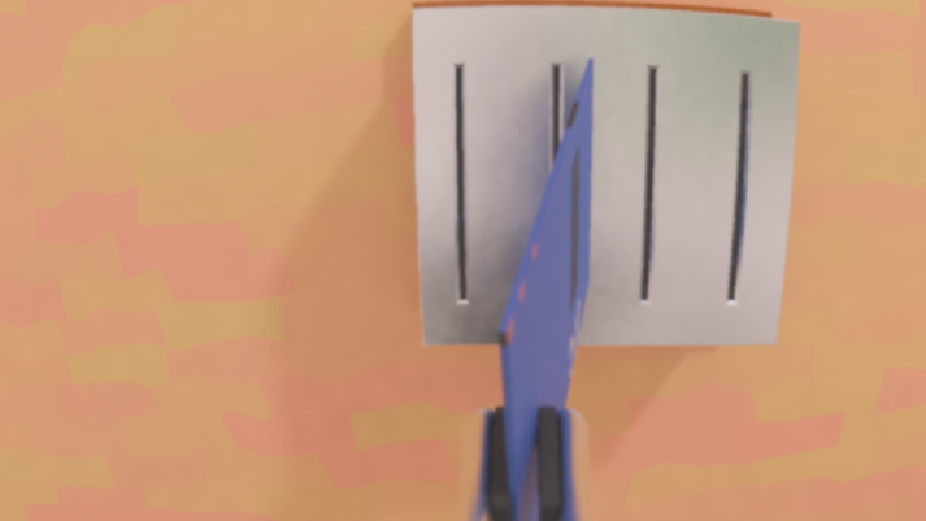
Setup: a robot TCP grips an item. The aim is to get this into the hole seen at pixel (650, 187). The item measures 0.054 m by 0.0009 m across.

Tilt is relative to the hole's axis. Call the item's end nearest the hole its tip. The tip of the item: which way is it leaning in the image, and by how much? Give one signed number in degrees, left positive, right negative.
-10°

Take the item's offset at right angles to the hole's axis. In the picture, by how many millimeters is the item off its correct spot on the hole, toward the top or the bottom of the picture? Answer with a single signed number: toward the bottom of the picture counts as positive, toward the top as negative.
-3.2 mm

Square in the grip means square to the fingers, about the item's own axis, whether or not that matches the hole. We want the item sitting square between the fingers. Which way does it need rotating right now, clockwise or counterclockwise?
It needs rotating clockwise, by 2°.

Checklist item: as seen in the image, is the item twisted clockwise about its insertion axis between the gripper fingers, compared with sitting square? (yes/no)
No

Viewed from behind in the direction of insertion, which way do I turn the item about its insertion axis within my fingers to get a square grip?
Clockwise

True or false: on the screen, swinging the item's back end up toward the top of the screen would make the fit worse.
False

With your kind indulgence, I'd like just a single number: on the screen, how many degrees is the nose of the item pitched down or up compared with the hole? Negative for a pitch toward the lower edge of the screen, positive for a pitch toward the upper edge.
+19°

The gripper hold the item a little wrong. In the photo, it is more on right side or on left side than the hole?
Left side
